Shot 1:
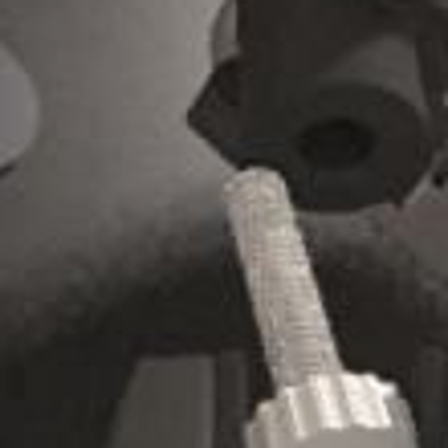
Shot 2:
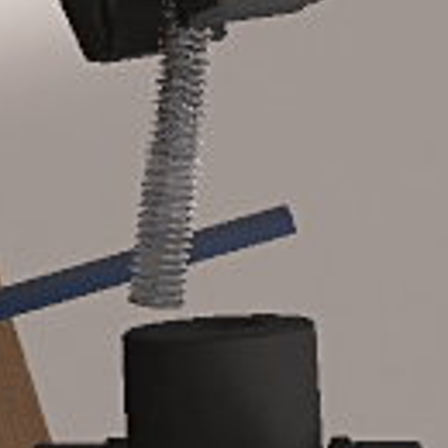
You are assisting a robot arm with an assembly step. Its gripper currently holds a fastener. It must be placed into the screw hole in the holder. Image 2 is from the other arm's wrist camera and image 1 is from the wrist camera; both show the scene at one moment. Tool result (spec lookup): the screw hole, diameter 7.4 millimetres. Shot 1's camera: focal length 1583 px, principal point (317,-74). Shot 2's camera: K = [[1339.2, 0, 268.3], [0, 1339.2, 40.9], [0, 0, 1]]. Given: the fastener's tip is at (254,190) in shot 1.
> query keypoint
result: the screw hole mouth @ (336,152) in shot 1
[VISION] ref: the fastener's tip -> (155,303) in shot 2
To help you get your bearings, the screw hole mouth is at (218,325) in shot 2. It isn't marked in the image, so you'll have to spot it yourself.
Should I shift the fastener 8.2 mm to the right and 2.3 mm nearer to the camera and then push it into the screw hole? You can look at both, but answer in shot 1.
No. Tilt the fastener's rear end 9 deg to the left and 6 deg further from the camera, pivoting on its leading end. Then make that move, and slide it straight in.
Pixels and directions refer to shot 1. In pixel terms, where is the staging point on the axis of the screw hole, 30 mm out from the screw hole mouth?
(365,416)
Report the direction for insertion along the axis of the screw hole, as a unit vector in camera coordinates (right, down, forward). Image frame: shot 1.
[-0.07, -0.61, 0.79]
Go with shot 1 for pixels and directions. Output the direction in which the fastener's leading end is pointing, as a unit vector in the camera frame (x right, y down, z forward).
[-0.22, -0.51, 0.84]
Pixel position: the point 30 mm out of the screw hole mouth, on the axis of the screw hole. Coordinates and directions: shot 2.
(201,12)
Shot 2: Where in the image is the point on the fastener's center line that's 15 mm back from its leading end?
(173,153)
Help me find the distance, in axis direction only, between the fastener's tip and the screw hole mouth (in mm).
1.9
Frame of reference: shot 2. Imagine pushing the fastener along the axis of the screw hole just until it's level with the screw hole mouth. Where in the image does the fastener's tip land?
(156,322)
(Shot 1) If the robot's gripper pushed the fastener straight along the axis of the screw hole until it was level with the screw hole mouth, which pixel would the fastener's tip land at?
(254,176)
